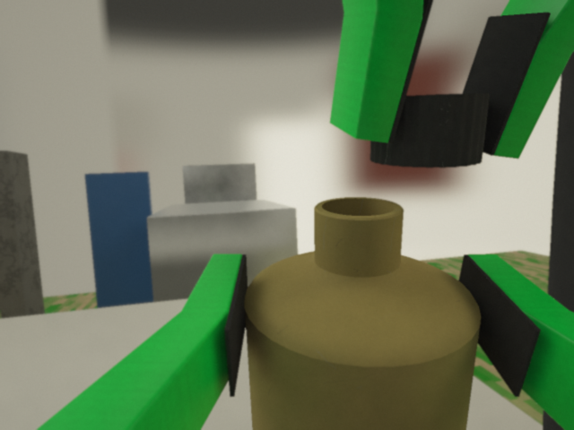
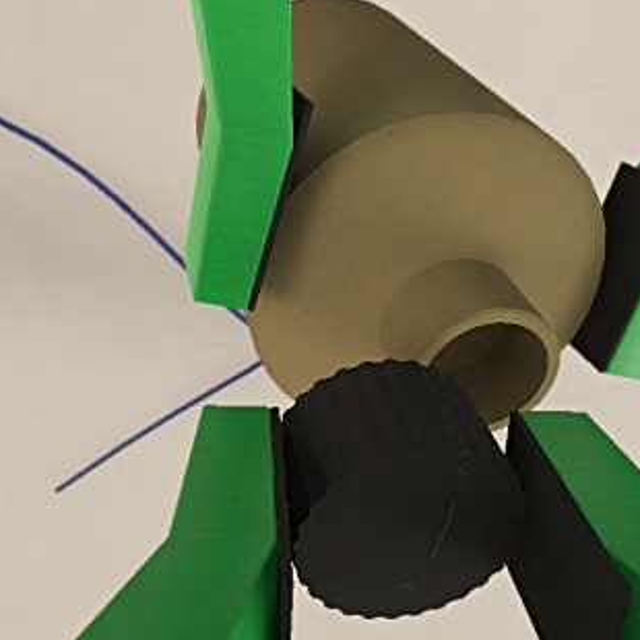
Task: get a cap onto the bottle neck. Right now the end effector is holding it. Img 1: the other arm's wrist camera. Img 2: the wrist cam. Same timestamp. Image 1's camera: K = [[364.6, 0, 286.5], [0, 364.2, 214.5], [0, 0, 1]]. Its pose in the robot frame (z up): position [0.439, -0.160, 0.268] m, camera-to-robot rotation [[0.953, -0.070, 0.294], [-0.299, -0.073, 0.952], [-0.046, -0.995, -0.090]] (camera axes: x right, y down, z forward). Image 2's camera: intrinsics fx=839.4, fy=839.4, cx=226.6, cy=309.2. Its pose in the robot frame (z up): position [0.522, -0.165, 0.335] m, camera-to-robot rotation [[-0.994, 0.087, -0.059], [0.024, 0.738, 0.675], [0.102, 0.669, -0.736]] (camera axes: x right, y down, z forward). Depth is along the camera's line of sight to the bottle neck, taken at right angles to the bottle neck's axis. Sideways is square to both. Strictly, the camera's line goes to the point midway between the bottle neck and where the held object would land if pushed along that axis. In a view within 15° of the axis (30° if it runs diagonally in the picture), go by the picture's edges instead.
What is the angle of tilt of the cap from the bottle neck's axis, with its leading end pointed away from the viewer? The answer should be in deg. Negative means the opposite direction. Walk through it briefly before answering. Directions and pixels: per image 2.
Leading end at (372, 445)
10 mm back along its center line: (397, 504)
If it were straight, that would be at (397, 504)
The difference has a component of 0.0 px away from the viewer
At about 6.2 px/mm, that's 0.0 / 6.2 = 0.0 mm
Its rear end leans asin(0.0 / 10) = 0° that way
So: 0
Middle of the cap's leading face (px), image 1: (423, 160)
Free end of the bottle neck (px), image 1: (357, 206)
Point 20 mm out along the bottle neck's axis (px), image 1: (360, 120)
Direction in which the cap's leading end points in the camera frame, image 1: [0.03, 0.96, 0.27]
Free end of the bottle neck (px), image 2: (485, 377)
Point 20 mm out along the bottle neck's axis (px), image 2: (554, 481)
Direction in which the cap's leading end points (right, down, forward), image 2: [-0.13, -0.53, 0.84]
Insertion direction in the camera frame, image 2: [-0.13, -0.53, 0.84]
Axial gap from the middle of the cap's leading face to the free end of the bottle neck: 9.9 mm
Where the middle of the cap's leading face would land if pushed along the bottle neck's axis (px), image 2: (352, 396)
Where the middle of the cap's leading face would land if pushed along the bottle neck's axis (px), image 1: (420, 198)
